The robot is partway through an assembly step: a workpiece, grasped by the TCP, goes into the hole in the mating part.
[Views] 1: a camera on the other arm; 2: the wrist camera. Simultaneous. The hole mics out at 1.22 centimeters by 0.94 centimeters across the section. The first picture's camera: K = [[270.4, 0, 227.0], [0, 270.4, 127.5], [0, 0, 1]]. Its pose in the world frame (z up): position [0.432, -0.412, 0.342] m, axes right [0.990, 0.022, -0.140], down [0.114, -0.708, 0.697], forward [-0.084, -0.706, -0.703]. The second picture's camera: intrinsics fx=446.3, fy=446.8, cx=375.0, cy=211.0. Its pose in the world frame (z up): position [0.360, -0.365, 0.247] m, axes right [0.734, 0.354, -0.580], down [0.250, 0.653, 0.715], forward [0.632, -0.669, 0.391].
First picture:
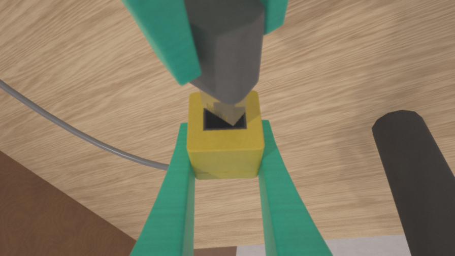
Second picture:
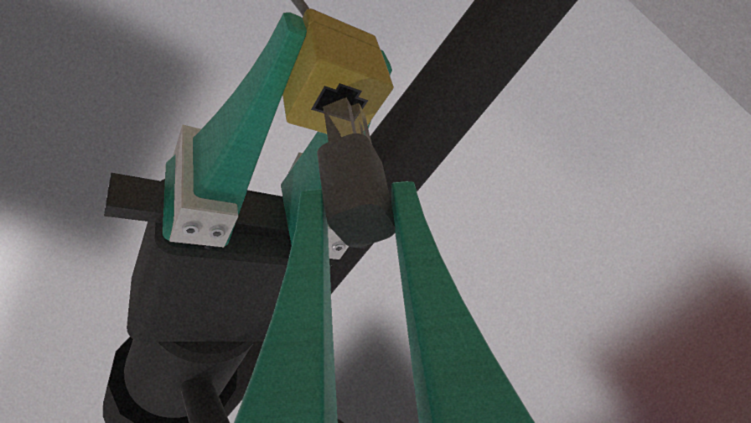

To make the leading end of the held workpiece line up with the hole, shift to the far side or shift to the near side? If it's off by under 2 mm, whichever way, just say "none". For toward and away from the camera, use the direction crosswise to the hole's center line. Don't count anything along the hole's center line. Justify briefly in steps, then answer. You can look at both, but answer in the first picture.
The first picture: tip at (224, 108), hole at (224, 118)
The second picture: tip at (343, 116), hole at (339, 104)
Let g be the gap along the axis, d the offset away from the first picture's camera, and s the offset to the right in the first picture
s ≈ 0.0 mm
In the first picture it looks 2.8 mm out along the axis: 0.56 g + 0.83 d = 2.8
In the second picture it looks 3.0 mm out along the axis: 0.67 g - 0.59 d + 0.46 s = 3.0
Solving: g = 4.7 mm, d = 0.2 mm
Answer: none
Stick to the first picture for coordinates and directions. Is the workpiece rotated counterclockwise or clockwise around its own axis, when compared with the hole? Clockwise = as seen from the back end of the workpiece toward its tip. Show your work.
Across its tip, its midline runs from (209, 99) to (239, 118)
Matched to the hole, that would run from (205, 109) to (243, 108)
So it's rolled about 39° clockwise
Answer: Clockwise
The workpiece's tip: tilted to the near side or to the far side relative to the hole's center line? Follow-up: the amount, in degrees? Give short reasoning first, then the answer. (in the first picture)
If it were straight, the workpiece would be seen about 36° from end-on
It's seen about 33° from end-on
Its back end leans 36 - 33 = 3° to the near side, so its tip points to the far side
Answer: 3° to the far side
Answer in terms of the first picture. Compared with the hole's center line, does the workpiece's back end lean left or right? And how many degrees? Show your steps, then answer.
Tip at (224, 108)
30 mm back along its center line: (217, 29)
If it were straight, that would be at (221, 24)
The difference has a component of 3.7 px left
At about 4.81 px/mm, that's 3.7 / 4.81 = 0.8 mm
Its back end leans asin(0.8 / 30) = 2° that way, so its tip points right
Answer: 2° left
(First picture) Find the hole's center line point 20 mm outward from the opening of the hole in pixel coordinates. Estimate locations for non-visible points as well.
(223, 74)
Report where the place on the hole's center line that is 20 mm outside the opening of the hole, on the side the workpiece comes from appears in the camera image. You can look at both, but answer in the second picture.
(353, 158)
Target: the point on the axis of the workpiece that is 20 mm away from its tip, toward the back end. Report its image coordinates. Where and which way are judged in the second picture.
(353, 173)
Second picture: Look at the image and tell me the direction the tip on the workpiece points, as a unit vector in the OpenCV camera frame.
[-0.17, -0.82, 0.54]
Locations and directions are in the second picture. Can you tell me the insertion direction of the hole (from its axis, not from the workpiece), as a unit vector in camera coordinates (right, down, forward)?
[-0.21, -0.80, 0.56]
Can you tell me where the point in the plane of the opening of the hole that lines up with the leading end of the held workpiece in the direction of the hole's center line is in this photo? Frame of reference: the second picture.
(340, 104)
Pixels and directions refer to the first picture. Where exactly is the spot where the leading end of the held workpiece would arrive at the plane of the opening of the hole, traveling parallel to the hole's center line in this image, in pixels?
(224, 117)
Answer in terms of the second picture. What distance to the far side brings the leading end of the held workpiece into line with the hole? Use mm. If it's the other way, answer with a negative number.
0.2
